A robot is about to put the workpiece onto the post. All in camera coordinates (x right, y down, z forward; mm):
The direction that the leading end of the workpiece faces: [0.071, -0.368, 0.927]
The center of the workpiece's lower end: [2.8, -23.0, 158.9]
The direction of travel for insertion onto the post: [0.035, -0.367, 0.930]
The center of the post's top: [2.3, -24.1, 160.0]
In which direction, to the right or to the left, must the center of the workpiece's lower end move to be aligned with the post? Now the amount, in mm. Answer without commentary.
Left, 1 mm

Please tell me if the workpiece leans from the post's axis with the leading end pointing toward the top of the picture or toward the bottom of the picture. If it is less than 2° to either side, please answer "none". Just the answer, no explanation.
none

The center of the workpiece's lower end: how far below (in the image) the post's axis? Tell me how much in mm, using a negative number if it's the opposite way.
1
